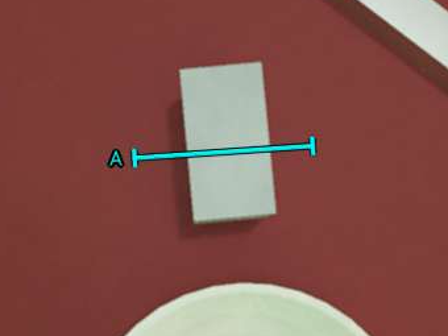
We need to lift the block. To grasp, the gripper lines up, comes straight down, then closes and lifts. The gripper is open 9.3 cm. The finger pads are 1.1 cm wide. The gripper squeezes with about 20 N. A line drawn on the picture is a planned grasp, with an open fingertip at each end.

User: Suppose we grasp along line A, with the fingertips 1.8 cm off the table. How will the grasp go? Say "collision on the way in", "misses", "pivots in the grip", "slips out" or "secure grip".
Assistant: secure grip
